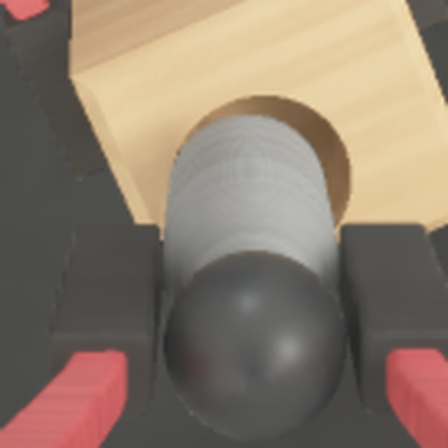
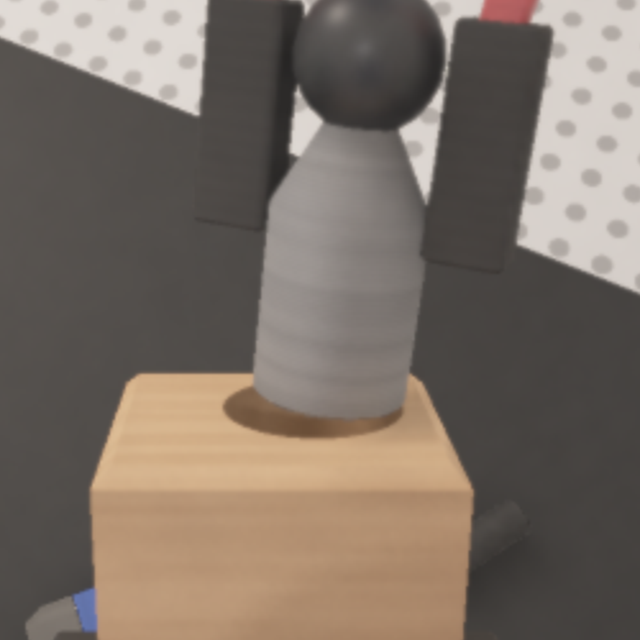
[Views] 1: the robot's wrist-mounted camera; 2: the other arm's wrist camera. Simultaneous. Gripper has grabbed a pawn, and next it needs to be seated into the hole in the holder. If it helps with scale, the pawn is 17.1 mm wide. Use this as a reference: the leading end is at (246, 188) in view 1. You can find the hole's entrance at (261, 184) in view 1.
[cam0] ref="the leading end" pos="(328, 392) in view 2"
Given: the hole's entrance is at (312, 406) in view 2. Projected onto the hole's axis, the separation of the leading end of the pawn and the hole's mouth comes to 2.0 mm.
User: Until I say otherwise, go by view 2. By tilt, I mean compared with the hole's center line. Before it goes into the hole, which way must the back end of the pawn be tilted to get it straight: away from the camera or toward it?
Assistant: The back end must be tilted 2° away from the camera.
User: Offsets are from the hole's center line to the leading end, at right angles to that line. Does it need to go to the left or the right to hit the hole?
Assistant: left
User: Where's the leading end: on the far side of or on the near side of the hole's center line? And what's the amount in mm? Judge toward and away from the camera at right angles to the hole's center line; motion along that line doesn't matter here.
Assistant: 0.9 mm to the near side
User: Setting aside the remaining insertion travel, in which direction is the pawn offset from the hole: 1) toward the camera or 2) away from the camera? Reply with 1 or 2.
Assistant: 1
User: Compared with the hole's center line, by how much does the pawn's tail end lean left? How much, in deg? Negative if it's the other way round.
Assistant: -5
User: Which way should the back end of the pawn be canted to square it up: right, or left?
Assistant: It should be canted left.
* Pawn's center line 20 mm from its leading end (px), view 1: (250, 264)
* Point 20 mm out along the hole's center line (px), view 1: (287, 258)
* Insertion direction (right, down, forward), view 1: [-0.11, -0.17, 0.98]
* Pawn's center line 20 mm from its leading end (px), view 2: (349, 216)
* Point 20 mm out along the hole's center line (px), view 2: (316, 231)
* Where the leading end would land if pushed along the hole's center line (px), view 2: (327, 409)
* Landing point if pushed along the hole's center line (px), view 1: (244, 182)
